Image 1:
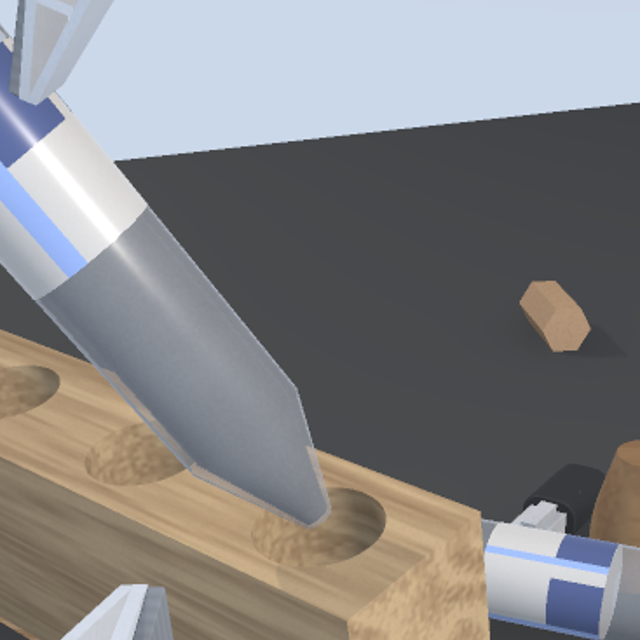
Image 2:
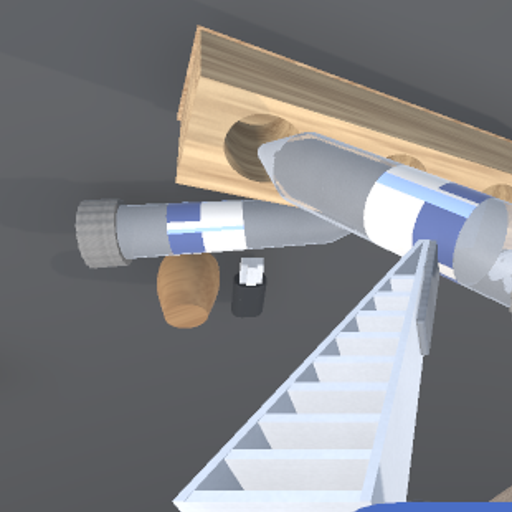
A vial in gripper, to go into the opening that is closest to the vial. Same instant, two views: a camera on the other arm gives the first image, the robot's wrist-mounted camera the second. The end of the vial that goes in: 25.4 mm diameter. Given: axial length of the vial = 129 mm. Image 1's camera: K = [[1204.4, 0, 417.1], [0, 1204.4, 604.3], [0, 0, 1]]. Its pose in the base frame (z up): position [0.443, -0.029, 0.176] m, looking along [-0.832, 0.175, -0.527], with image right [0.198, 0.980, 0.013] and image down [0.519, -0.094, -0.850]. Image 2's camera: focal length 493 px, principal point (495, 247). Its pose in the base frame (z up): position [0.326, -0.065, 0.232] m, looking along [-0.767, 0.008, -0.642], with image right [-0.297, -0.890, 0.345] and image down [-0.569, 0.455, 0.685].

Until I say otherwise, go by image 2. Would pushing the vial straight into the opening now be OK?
Not yet. Tilt the vial's rear end 30° left and 3° away from the camera, pivoting on its tip. Then slide it straight in.

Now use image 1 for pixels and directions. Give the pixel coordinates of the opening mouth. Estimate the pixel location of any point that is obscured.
(318, 525)

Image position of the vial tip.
(318, 517)

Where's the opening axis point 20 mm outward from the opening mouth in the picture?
(303, 438)

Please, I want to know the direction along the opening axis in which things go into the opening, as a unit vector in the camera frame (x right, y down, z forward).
[0.10, 0.77, 0.63]

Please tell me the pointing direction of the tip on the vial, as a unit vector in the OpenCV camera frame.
[0.58, 0.68, 0.45]

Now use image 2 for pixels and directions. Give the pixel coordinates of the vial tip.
(265, 152)

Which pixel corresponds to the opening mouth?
(265, 149)

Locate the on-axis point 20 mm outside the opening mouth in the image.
(271, 174)

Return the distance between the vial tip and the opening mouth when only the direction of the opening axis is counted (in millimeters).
1.7 mm

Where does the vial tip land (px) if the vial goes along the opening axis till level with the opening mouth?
(265, 150)

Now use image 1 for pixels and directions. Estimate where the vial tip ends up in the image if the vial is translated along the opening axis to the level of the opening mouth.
(320, 525)
